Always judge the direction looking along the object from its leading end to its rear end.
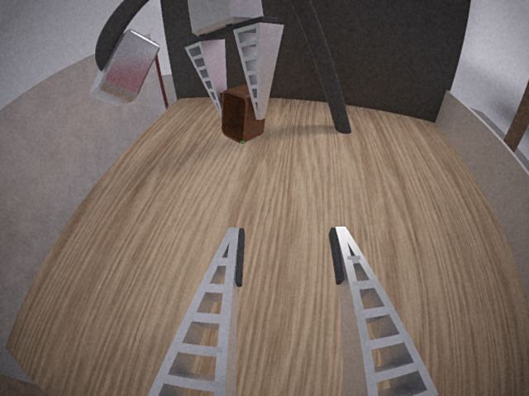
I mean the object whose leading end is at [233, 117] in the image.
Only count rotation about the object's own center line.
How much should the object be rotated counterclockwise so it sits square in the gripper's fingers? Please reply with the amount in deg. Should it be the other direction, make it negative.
17
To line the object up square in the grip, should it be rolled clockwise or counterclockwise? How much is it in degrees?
counterclockwise, 17°
